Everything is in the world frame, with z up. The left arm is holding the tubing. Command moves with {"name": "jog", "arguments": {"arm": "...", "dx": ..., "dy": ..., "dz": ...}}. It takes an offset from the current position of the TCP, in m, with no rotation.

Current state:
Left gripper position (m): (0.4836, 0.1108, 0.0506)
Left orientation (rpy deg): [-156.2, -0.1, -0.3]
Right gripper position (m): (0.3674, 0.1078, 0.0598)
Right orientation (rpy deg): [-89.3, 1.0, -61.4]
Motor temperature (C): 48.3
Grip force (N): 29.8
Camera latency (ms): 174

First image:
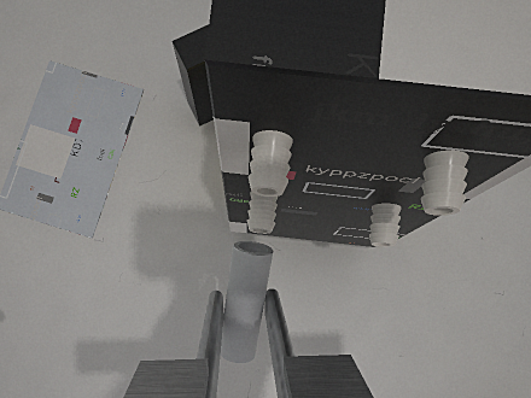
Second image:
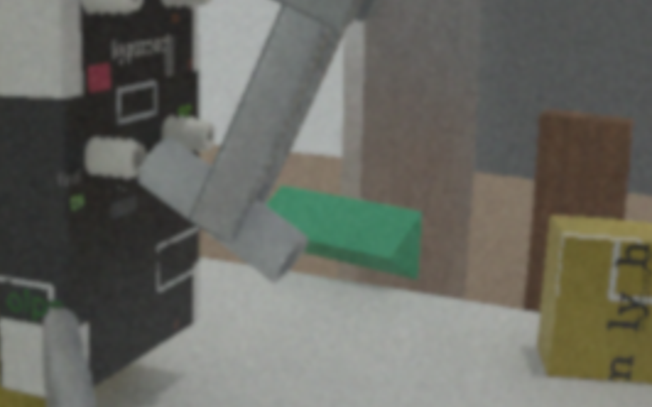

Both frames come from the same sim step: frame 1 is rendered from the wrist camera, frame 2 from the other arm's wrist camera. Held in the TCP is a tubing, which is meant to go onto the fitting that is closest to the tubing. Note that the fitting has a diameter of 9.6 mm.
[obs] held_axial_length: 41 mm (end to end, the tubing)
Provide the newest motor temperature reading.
48.3 C

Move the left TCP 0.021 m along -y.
{"name": "jog", "arguments": {"arm": "left", "dx": 0.0000, "dy": -0.0210, "dz": 0.0000}}
